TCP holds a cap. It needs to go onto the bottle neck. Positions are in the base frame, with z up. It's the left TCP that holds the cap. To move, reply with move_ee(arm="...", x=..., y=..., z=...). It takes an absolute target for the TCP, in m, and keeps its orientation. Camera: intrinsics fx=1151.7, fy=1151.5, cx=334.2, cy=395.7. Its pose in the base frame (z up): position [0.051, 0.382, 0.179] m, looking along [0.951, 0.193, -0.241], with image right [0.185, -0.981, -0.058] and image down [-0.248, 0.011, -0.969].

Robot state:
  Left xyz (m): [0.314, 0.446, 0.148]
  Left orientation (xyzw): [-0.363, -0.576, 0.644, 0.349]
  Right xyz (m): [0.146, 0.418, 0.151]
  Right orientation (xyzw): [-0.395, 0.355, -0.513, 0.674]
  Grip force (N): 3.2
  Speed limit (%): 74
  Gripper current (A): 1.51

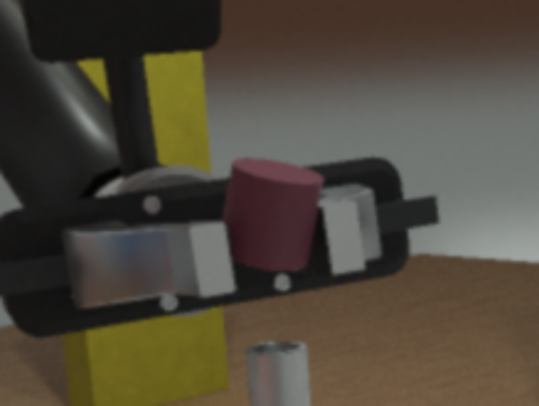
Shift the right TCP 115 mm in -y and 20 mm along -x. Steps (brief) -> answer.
Now at [0.146, 0.418, 0.151]
Move by [-0.020, -0.115, 0.000]
x: 0.146 - 0.020 = 0.126
y: 0.418 - 0.115 = 0.303
z: 0.151 + 0.000 = 0.151
Answer: move_ee(arm="right", x=0.126, y=0.303, z=0.151)
